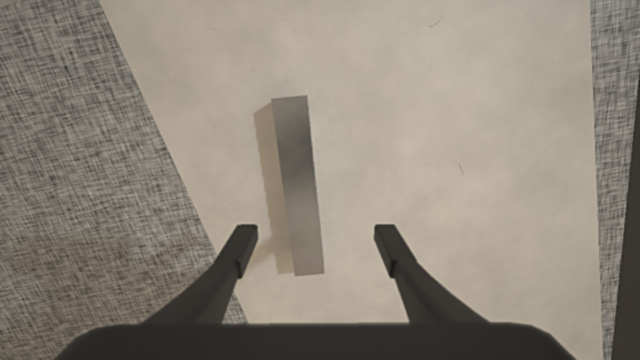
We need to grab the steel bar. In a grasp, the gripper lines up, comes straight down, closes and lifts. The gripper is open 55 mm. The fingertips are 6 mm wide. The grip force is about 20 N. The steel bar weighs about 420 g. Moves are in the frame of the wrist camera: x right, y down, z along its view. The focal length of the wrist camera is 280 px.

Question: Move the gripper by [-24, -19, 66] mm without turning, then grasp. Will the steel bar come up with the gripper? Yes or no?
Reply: Yes

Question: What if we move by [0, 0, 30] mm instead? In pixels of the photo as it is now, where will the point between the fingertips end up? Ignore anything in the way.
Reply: [316, 222]

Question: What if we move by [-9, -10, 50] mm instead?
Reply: [304, 203]

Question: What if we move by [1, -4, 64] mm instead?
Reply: [319, 209]
